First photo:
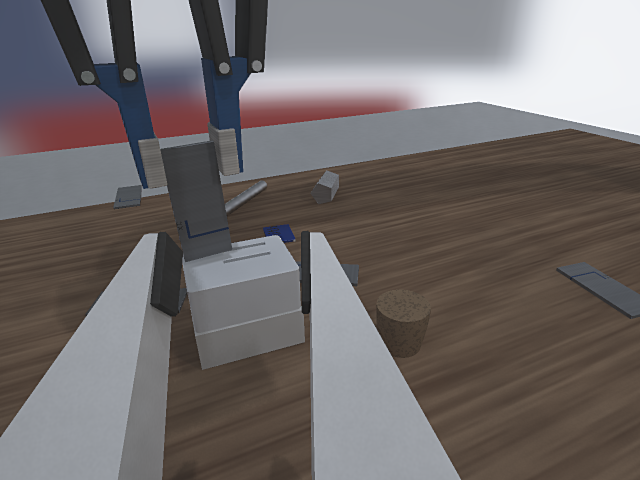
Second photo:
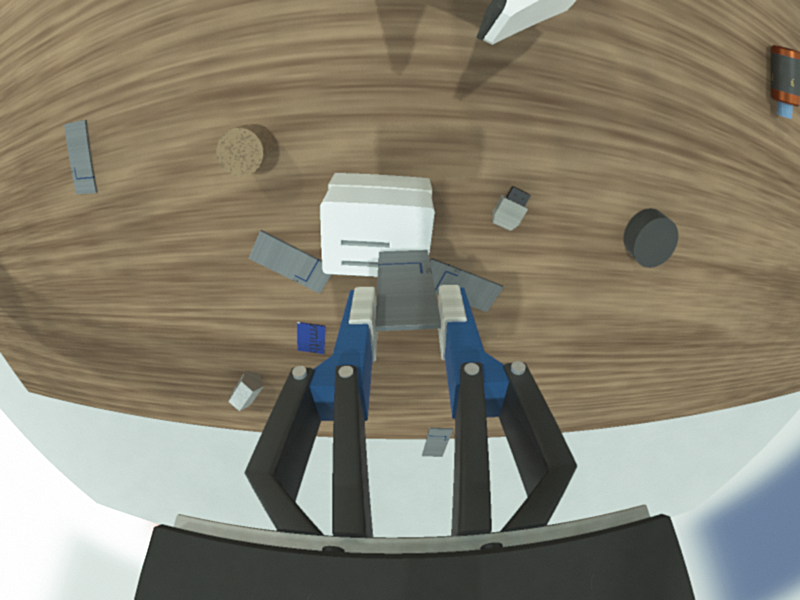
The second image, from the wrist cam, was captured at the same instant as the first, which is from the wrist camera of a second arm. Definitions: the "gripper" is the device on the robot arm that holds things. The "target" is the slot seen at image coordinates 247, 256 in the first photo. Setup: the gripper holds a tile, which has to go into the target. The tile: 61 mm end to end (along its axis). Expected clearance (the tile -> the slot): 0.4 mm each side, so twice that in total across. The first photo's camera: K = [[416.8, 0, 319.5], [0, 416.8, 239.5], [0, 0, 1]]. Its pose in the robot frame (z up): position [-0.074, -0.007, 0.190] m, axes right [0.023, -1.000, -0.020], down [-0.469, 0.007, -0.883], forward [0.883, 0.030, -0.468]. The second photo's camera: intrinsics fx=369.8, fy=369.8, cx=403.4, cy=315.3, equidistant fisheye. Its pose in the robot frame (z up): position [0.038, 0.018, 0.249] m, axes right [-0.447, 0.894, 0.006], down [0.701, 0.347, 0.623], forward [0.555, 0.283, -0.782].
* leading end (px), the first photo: x=208, y=255
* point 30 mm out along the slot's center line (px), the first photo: x=241, y=208
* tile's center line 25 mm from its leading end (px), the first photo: x=200, y=213
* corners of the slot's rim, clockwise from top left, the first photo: x=223, y=260, x=269, y=251, x=270, y=253, x=224, y=262
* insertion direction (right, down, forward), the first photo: [0.02, 0.88, 0.47]
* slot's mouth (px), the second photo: x=365, y=244
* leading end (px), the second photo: x=403, y=252
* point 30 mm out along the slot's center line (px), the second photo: x=360, y=273
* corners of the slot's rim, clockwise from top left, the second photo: x=340, y=240, x=390, y=242, x=389, y=248, x=340, y=245
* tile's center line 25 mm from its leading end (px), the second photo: x=405, y=277
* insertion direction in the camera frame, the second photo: [-0.01, -0.62, 0.78]
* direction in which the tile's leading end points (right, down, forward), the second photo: [-0.04, -0.62, 0.78]
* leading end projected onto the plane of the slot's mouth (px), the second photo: x=403, y=247
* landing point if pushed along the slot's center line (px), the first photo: x=210, y=263
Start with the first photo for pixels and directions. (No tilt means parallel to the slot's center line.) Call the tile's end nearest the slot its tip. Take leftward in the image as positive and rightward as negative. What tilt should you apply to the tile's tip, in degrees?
1.7°
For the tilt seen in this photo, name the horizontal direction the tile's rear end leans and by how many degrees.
Left, 1.7°
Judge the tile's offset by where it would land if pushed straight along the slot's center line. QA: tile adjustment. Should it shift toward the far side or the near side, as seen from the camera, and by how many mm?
Far side, 1.5 mm
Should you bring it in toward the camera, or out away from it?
Out away from it
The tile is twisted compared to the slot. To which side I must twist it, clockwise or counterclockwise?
Clockwise
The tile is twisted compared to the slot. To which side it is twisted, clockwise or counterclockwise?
Counterclockwise
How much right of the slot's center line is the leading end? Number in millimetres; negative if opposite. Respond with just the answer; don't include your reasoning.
-20.4
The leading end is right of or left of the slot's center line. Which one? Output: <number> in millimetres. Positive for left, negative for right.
+20.4
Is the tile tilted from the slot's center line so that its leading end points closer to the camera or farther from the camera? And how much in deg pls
0.2 deg farther
